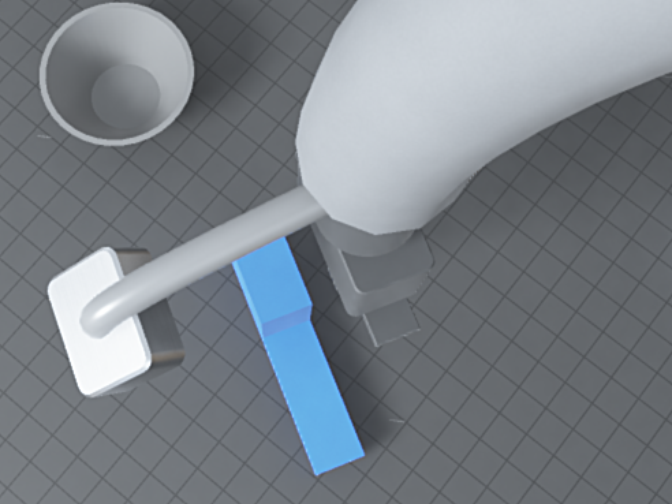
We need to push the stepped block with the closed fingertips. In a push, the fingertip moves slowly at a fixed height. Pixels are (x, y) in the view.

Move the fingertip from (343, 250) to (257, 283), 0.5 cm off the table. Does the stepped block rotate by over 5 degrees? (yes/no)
yes

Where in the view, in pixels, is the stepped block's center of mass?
(280, 311)

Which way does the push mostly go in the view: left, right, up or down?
left
